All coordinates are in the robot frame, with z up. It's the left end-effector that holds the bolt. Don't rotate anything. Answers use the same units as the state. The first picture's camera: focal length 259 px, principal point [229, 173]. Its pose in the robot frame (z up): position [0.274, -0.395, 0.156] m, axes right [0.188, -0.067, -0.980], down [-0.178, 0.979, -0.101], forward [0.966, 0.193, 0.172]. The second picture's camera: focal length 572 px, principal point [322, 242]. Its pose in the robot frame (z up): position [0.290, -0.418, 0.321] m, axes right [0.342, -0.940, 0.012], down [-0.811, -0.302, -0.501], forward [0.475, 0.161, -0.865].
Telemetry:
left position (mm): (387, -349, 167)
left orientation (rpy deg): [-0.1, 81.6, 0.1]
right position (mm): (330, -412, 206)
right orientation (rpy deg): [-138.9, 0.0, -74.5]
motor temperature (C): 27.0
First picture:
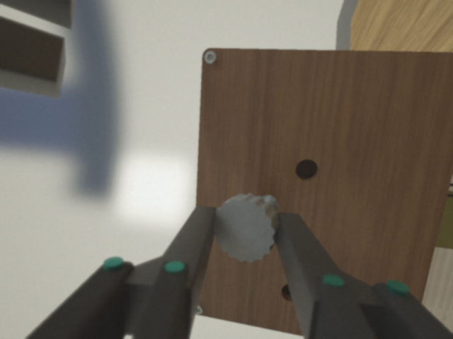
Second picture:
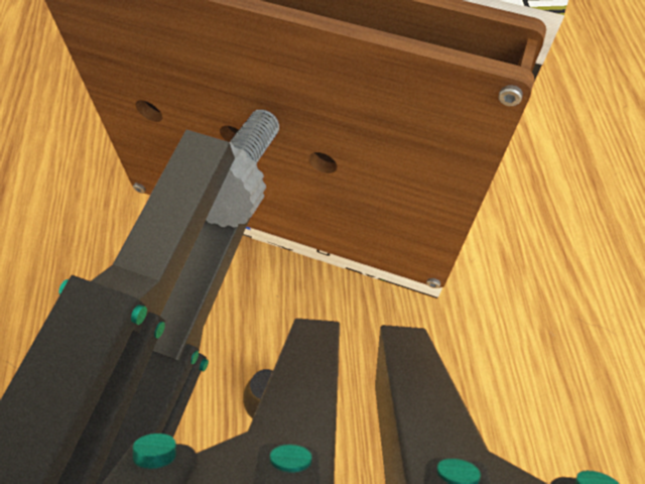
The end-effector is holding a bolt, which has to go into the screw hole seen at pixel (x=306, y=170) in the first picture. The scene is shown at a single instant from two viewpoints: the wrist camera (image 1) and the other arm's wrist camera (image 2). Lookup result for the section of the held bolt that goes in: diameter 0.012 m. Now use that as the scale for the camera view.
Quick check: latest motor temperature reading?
27.0 C
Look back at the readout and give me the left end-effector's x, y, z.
(387, -349, 167)
